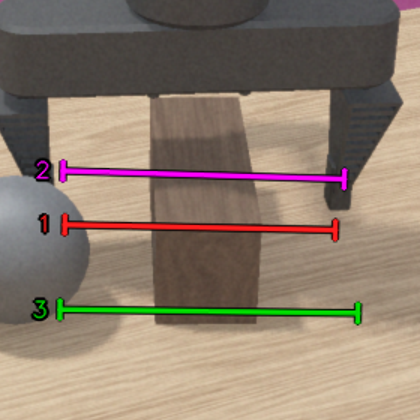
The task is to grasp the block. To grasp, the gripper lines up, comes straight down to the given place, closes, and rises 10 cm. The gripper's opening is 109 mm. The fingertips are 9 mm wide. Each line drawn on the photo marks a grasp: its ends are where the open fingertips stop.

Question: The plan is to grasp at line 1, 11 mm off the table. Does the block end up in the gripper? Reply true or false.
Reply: true
